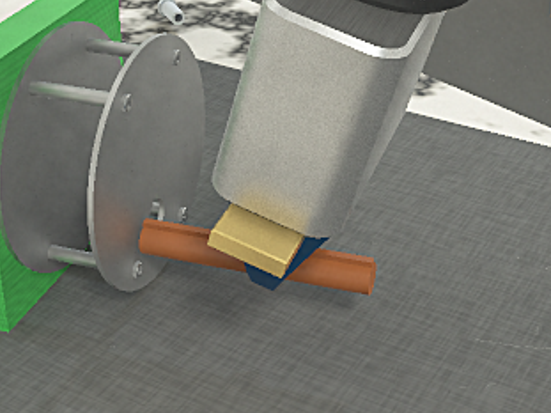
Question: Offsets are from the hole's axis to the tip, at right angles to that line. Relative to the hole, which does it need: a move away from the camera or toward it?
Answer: away
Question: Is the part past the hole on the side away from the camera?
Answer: No
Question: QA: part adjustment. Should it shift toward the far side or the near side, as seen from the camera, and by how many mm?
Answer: Far side, 9.7 mm
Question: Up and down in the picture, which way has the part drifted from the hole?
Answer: Down
